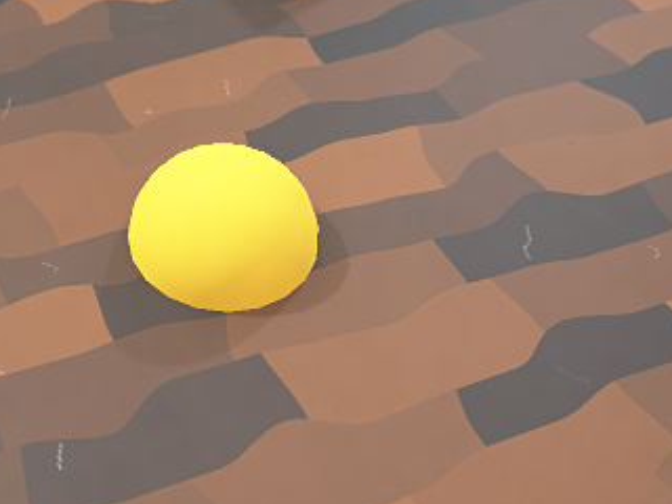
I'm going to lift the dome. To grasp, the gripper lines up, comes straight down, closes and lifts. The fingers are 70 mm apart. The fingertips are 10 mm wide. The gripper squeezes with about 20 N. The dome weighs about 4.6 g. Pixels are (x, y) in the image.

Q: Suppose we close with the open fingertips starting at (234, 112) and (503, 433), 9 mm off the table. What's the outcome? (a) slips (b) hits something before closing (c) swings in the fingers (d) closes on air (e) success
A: a
